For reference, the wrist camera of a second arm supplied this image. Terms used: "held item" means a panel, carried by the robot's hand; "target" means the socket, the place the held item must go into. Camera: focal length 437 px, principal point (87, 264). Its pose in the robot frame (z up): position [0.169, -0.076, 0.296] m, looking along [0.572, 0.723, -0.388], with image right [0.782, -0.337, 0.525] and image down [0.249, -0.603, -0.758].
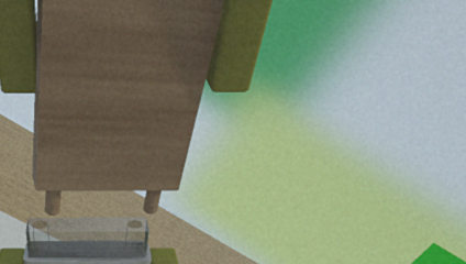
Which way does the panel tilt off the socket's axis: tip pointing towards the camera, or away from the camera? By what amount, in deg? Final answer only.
towards, 2.1°
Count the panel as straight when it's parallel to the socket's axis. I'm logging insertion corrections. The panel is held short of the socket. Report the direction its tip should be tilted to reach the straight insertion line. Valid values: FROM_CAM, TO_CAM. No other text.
FROM_CAM
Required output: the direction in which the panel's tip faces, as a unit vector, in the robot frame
[0.45, -0.04, -0.89]
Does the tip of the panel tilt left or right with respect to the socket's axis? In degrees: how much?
left, 5.7°
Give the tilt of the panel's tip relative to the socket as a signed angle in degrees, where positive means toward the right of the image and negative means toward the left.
-5.7°
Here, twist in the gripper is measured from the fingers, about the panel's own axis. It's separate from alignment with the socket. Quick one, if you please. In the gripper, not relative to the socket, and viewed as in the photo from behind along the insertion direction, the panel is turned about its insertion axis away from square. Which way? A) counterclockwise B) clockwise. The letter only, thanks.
A
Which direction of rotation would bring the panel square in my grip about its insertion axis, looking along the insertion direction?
Clockwise
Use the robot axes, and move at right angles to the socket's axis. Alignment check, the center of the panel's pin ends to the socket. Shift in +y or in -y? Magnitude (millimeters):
+y, 6.6 mm
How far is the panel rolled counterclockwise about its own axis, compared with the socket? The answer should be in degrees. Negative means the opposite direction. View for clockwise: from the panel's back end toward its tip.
11.6
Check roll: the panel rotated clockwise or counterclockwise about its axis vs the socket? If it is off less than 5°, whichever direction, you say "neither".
counterclockwise
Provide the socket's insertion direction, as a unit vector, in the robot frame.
[0.54, -0.04, -0.84]
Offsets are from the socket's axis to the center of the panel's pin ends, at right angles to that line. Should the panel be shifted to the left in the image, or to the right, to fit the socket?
It should be shifted to the left.
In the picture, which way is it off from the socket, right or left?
right
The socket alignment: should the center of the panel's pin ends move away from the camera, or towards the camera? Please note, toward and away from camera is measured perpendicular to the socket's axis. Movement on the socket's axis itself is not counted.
away
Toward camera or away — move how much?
5.4 mm away from the camera.
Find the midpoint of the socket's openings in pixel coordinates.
(87, 224)
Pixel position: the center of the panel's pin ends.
(102, 212)
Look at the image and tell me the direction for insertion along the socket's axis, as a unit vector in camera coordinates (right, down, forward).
[0.00, 0.79, 0.61]
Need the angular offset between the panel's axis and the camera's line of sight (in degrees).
61.7°
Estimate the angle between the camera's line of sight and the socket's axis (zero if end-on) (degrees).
57.7°
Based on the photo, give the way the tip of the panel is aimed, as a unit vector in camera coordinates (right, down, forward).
[-0.10, 0.81, 0.58]
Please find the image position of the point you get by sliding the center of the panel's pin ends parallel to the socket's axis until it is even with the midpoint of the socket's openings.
(101, 234)
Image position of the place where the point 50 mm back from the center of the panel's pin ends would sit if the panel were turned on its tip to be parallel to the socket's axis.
(107, 16)
